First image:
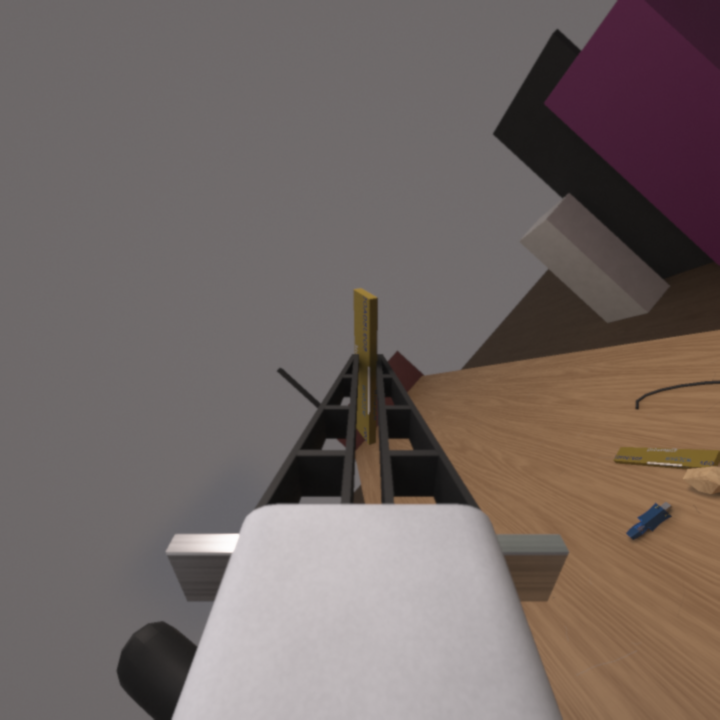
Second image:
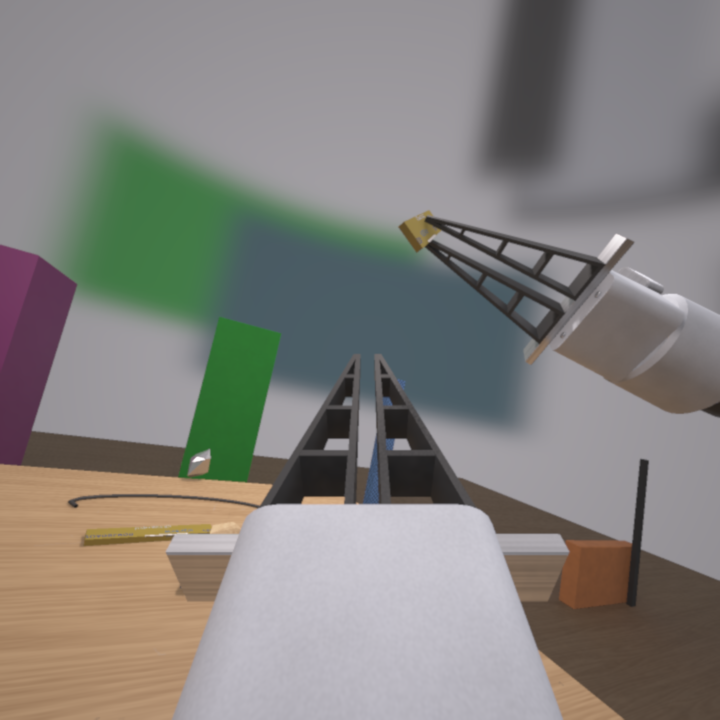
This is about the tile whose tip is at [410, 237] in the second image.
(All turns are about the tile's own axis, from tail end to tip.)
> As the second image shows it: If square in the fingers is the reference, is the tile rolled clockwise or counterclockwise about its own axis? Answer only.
clockwise
